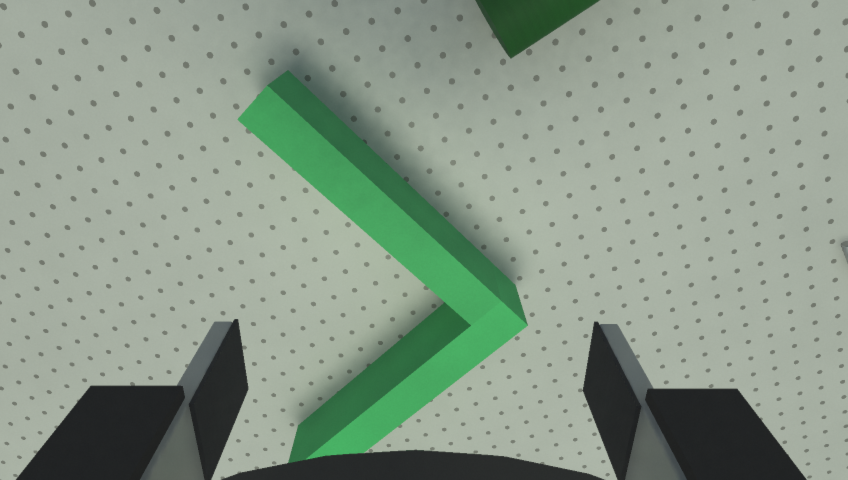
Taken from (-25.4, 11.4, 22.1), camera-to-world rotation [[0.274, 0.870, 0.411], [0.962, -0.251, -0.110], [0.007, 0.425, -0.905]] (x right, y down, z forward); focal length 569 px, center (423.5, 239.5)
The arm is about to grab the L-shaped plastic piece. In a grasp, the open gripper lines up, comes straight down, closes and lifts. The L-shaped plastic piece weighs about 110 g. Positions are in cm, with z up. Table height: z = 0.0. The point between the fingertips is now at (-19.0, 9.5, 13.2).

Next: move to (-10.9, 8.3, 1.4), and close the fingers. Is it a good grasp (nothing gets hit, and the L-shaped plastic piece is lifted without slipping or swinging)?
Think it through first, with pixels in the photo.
Open fingertips: (366, 344) and (516, 345)
Their height above the table: 1.4 cm
Way in: clear.
The fingers overlap it by 1.8 cm from their tips.
Width at the pads: 3.8 cm
Once gripped, the pads press on it head-on.
Weight: about 110 g
Center of mass: (391, 304), 3.0 cm horizontally from the middle of where it's gripped
The pads can hold that.
Answer: Yes
